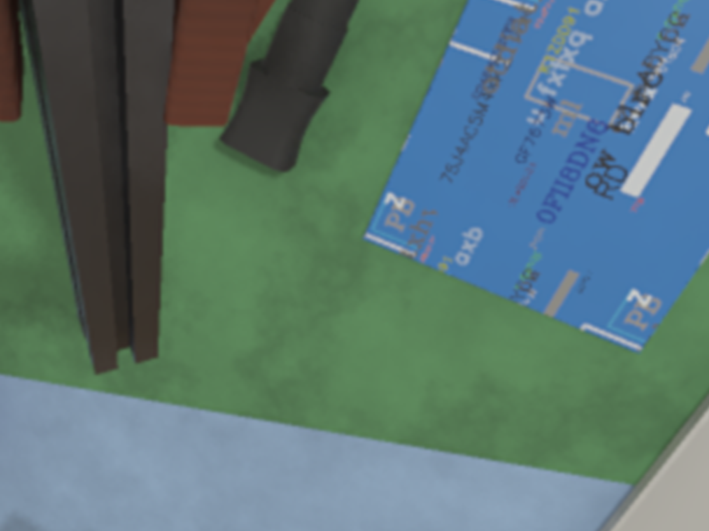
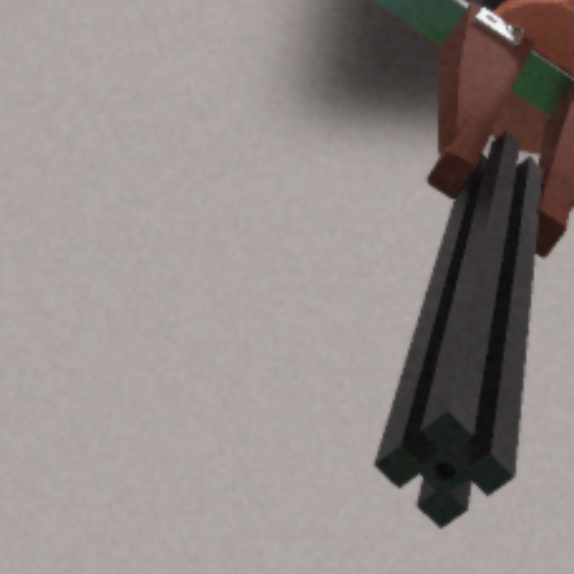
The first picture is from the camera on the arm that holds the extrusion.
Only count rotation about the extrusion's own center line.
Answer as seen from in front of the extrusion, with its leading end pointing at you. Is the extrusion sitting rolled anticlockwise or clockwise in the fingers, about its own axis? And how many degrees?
Clockwise, 16 degrees

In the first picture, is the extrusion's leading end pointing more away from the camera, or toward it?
Away
